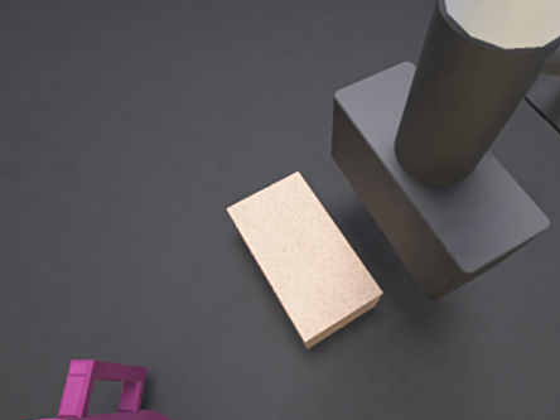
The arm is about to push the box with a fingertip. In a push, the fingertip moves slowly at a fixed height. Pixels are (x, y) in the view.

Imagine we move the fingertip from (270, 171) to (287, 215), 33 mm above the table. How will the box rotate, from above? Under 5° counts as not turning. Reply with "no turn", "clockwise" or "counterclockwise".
no turn

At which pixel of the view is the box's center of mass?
(302, 258)

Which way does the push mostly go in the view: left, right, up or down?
down
